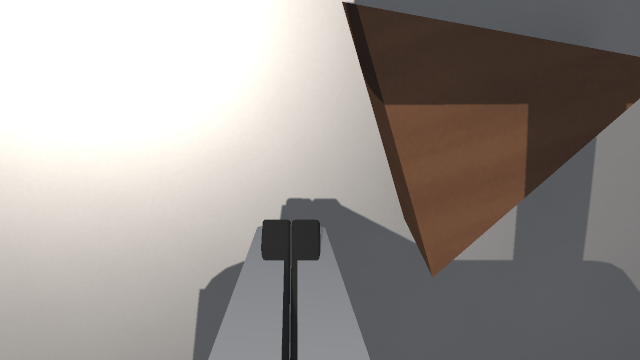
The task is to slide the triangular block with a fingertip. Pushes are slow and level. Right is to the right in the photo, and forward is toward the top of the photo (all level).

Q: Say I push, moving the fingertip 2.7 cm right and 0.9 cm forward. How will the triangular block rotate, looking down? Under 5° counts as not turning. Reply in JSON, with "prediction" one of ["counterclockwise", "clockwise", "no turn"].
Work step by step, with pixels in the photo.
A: The push goes from (291, 231) to (429, 189).
In the photo, it goes mostly right.
The center of mass is at (465, 107).
The push's line passes below the center of mass.
Pushing right, below the center of mass, turns it counterclockwise.
Answer: {"prediction": "counterclockwise"}

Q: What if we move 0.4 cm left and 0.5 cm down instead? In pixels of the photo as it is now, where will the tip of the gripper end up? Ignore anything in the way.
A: (273, 222)

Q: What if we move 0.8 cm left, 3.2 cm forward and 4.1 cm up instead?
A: (211, 121)

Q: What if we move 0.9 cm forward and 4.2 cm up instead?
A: (288, 302)

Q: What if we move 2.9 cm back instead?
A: (293, 355)
